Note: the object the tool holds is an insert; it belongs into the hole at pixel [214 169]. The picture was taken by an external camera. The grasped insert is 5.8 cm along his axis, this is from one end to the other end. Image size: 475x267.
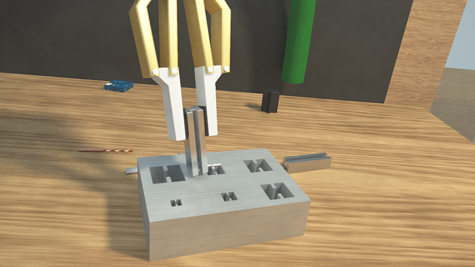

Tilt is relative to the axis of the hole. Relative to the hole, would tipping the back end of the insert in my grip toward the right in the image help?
Yes
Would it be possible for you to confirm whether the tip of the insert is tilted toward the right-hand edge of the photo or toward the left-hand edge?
It is tilted toward the right-hand edge.
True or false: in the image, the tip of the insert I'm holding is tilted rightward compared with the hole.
True
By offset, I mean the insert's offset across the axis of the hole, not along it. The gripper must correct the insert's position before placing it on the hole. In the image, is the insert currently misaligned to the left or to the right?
To the left
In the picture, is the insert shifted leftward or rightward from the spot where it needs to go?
It's shifted leftward.
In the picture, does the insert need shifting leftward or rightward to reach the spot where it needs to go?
It needs shifting rightward.
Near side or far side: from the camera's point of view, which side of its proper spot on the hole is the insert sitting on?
Near side
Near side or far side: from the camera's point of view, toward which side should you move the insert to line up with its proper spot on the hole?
Far side
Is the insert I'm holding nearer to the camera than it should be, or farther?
It's nearer than it should be.
